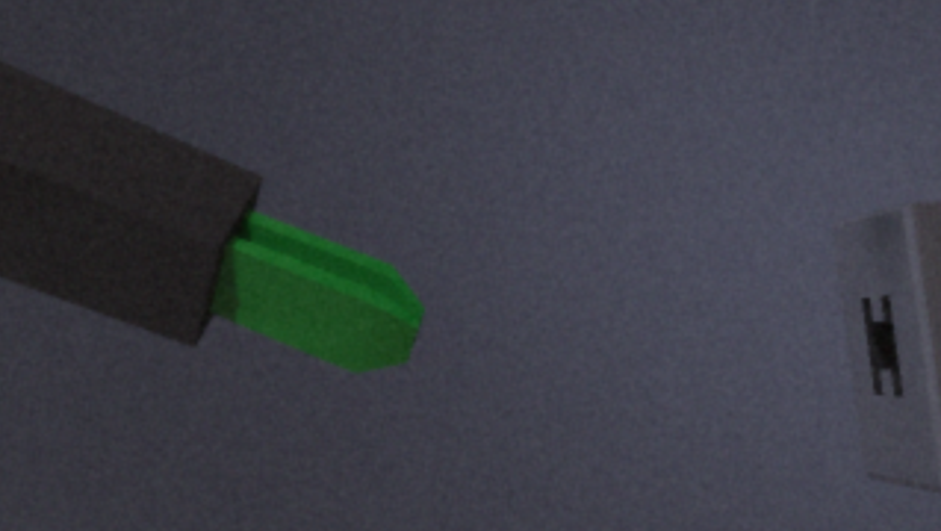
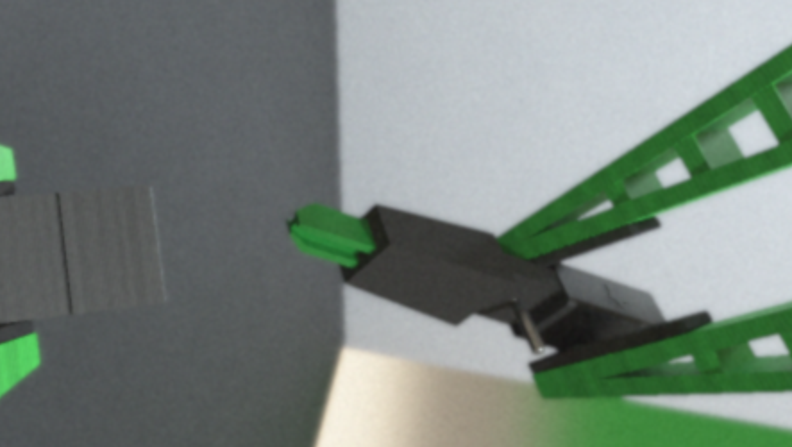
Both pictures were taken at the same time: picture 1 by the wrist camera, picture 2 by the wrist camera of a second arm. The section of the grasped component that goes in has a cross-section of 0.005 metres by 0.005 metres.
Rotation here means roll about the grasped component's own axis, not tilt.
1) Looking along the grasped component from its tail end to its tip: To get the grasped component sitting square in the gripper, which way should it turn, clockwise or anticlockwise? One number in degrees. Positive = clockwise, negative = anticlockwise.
-17
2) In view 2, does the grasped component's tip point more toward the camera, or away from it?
Toward
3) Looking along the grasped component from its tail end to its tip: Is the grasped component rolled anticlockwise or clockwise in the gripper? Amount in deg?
17° clockwise
